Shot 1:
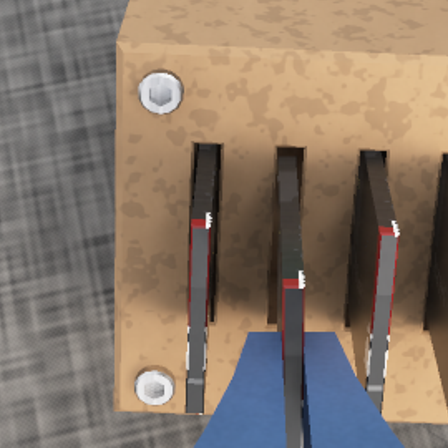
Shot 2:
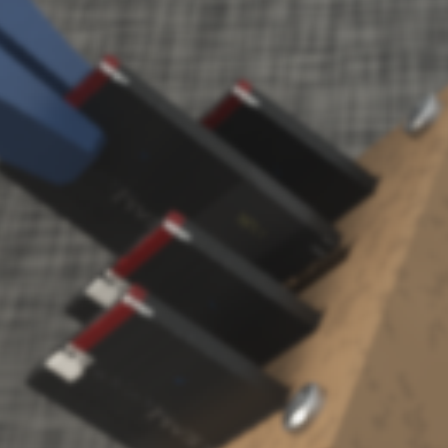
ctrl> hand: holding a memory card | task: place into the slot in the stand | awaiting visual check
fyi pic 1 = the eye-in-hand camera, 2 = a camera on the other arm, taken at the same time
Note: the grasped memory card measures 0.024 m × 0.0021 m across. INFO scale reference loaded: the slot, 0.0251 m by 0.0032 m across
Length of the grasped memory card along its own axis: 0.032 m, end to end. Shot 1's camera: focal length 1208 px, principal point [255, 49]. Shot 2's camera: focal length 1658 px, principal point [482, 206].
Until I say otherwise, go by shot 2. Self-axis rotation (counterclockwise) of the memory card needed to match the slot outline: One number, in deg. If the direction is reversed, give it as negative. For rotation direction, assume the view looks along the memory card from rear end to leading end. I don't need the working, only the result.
-3
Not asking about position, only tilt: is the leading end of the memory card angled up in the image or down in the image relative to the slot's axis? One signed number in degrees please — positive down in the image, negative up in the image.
2
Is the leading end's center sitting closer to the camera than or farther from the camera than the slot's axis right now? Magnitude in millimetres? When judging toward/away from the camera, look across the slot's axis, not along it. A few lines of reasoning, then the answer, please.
Shot 2: leading end at [278, 284], slot at [290, 291]
Shot 1: leading end at [286, 246], slot at [285, 239]
Let g be the gap along the axis, d the offset away from shot 2's camera, and s the offset downward in shot 2
s ≈ 0.1 mm
In shot 2 it looks 1.6 mm out along the axis: 0.96 g + 0.27 d = 1.6
In shot 1 it looks 0.1 mm across the axis (right is positive): -0.67 d + 0.74 s = 0.1
Solving: g = 1.7 mm, d = 0.0 mm
Final answer: 0.0 mm
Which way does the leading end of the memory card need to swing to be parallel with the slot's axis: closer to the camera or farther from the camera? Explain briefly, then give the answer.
If it were straight, the memory card would be seen about 75° from end-on
It's seen about 73° from end-on
Its rear end leans 75 - 73 = 2° closer to the camera, so its leading end points farther from the camera
Final answer: Closer
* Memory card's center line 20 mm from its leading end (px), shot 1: [289, 331]
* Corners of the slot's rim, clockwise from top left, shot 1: [277, 147], [304, 148], [292, 326], [267, 325]
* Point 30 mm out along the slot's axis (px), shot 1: [291, 387]
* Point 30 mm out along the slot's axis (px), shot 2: [69, 139]
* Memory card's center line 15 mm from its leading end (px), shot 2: [173, 206]
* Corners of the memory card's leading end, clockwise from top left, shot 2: [223, 316], [344, 235], [339, 248], [217, 330]
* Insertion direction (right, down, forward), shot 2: [0.76, 0.57, 0.33]
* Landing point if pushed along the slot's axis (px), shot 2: [290, 292]
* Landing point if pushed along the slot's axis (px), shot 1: [285, 239]
